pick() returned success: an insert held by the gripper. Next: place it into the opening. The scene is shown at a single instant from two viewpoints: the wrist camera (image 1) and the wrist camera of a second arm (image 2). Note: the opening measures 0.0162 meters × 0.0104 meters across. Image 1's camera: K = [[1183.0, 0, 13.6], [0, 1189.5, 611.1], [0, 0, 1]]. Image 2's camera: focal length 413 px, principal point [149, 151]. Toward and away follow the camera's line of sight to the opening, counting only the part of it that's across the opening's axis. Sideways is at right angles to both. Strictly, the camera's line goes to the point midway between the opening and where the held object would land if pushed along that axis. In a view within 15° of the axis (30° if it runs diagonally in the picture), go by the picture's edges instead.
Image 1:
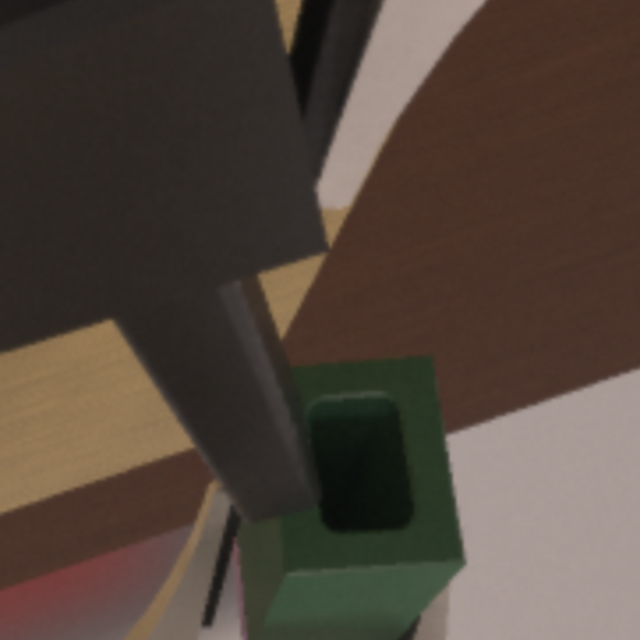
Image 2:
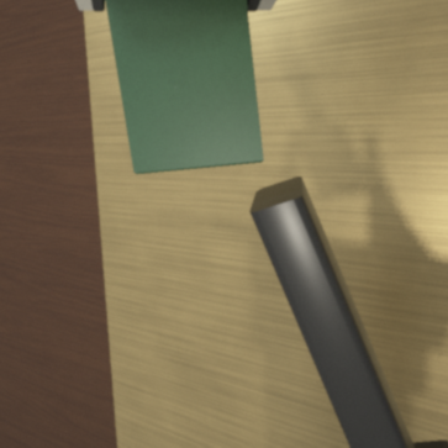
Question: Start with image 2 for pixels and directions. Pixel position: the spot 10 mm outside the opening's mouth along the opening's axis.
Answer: [212, 204]
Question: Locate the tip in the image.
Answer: [276, 193]
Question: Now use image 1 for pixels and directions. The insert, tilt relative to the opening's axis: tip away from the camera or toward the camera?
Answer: Away
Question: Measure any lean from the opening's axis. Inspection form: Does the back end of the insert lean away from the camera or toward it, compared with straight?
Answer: The back end leans 10.8° toward the camera.
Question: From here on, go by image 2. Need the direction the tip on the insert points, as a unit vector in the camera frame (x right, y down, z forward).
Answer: [-0.40, -0.92, -0.04]
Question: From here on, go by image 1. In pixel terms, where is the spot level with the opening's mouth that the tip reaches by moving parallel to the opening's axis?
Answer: [259, 481]
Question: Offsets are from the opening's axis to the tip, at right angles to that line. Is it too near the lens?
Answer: Yes
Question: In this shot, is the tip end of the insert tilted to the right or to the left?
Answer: It's tilted to the right.
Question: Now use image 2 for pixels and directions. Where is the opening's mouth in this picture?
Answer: [205, 151]
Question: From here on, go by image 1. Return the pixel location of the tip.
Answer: [268, 451]
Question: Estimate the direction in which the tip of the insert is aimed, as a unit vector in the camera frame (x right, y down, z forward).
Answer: [0.35, 0.18, 0.92]
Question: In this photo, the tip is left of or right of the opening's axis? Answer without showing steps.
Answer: Left
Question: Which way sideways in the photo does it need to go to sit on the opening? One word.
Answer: right
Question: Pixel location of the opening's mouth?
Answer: [360, 461]
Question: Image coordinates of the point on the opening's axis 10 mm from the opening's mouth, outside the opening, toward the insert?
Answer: [380, 423]
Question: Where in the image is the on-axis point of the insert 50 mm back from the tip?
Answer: [160, 224]
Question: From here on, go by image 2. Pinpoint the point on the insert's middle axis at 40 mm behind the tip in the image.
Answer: [363, 399]
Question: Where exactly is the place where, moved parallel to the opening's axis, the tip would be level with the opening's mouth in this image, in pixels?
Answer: [272, 146]
